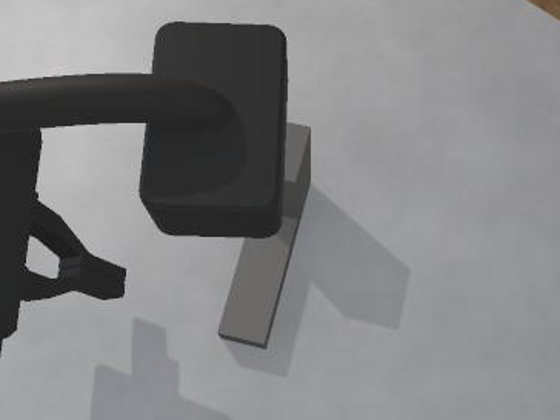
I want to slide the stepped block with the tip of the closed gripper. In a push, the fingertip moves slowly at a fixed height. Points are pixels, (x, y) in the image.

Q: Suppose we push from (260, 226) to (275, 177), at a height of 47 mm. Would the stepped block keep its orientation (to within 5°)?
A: Yes
